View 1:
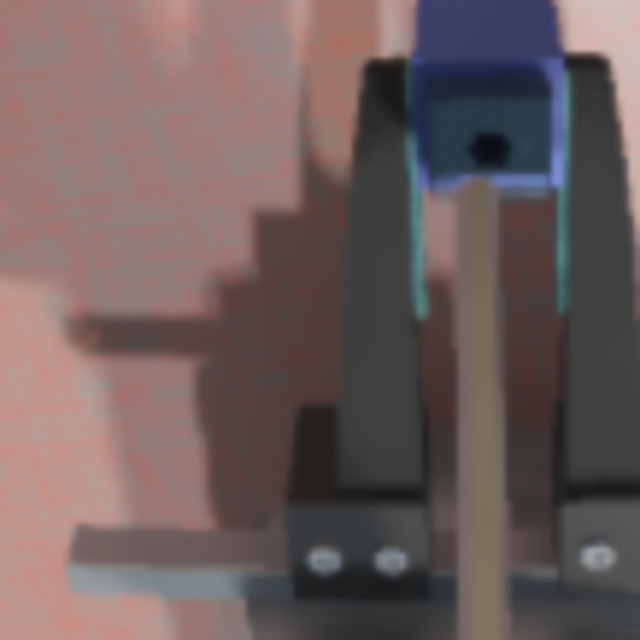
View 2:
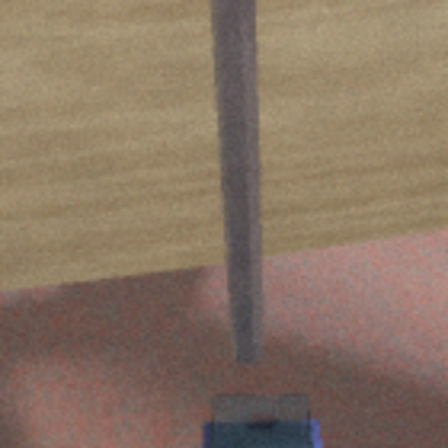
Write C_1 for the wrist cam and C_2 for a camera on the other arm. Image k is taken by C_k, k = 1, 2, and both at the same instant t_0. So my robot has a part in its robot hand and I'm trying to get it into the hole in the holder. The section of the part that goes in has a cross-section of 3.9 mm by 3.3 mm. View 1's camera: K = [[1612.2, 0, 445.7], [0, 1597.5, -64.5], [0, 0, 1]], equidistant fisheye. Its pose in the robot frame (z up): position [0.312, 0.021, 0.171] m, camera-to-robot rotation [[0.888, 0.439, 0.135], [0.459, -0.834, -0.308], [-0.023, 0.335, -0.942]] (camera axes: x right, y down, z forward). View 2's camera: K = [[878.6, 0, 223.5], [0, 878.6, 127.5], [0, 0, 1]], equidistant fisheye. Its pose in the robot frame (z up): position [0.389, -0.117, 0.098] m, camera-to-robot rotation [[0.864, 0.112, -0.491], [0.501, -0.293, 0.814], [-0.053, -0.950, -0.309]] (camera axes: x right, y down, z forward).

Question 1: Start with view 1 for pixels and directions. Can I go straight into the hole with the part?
No. Swing the part's back end 19 degrees closer to the camera, pivoting on its tip. Twist it 8 degrees counterclockwise, as seen from its back end. Shift the part 1.4 mm right and 0.9 mm farther from the camera. Then slide it straight in.
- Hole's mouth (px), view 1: (490, 150)
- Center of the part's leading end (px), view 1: (476, 188)
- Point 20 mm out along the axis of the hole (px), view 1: (494, 255)
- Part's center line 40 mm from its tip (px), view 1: (482, 569)
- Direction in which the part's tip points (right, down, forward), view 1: [0.00, -0.62, 0.79]
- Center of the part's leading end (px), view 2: (248, 353)
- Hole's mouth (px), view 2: (261, 419)
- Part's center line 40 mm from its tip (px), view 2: (235, 62)
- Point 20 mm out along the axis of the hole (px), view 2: (258, 275)
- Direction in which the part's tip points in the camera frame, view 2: [0.05, 0.80, 0.60]
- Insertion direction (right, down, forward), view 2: [0.04, 0.95, 0.31]
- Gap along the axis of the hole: 9.2 mm
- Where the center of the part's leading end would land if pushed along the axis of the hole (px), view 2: (249, 416)
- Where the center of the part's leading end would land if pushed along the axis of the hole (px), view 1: (475, 143)
